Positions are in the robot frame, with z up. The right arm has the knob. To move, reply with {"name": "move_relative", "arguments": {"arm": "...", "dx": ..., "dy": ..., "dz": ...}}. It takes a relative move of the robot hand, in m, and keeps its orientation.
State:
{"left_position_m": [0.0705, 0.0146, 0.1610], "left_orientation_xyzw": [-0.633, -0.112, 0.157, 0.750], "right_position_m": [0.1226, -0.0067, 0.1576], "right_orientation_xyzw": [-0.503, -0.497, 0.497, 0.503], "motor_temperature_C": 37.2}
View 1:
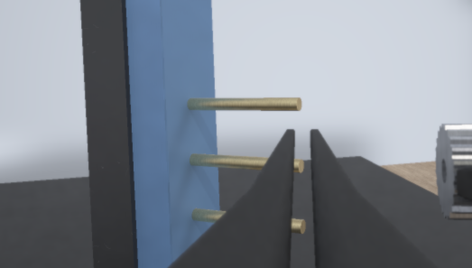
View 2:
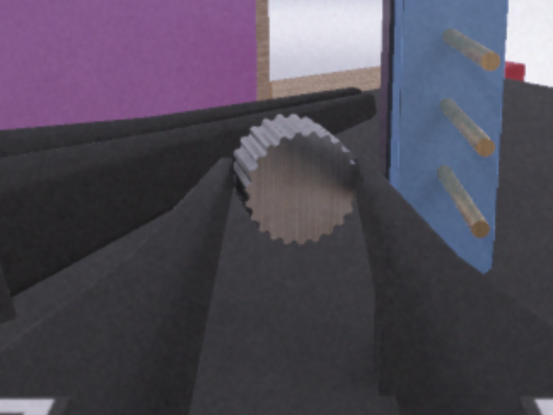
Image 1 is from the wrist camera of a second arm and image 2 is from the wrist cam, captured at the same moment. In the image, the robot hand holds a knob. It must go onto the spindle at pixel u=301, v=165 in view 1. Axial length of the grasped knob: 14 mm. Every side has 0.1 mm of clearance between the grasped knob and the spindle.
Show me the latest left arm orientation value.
[-0.633, -0.112, 0.157, 0.750]
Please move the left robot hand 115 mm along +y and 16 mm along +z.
{"name": "move_relative", "arguments": {"arm": "left", "dx": 0.0000, "dy": 0.1150, "dz": 0.0160}}
